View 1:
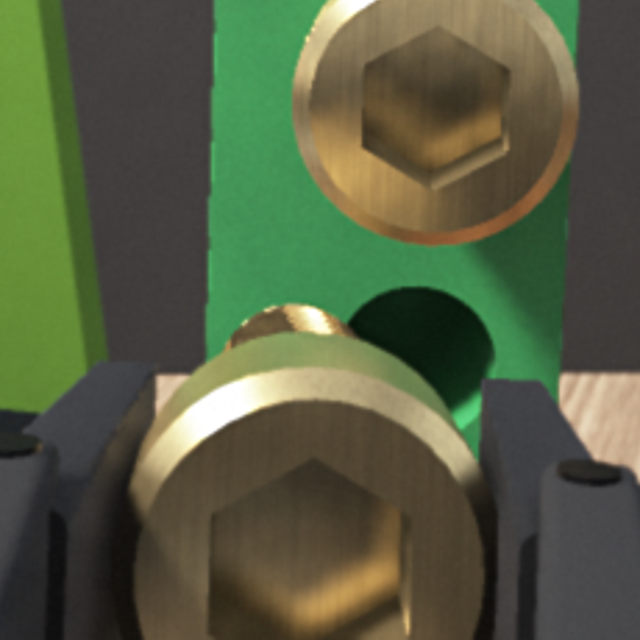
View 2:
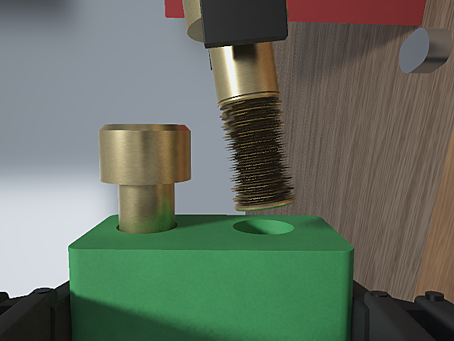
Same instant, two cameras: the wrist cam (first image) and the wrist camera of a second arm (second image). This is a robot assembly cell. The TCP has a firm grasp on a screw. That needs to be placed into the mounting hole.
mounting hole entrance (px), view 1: [415, 364]
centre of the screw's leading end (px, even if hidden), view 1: [292, 380]
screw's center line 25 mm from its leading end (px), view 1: [296, 427]
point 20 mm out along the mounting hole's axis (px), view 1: [418, 422]
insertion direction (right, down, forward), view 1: [0.03, -0.10, 0.99]
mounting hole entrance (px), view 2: [263, 226]
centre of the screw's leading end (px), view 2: [265, 205]
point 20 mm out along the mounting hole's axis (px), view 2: [263, 169]
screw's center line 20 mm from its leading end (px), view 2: [255, 141]
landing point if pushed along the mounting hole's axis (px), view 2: [264, 238]
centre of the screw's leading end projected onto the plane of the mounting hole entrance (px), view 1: [297, 352]
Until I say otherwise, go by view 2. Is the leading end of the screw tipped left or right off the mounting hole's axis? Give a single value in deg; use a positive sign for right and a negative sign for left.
9
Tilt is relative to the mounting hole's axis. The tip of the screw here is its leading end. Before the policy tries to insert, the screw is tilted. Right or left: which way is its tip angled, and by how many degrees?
Right, 9 degrees
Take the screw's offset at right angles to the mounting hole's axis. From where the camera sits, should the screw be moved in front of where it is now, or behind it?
behind
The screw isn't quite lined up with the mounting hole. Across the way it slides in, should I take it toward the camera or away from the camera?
away
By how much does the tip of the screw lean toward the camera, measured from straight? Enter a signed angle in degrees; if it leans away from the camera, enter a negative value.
4°
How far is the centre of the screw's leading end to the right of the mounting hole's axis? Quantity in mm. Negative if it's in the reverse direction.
0.6
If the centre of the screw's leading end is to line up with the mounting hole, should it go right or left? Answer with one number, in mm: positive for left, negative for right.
0.6
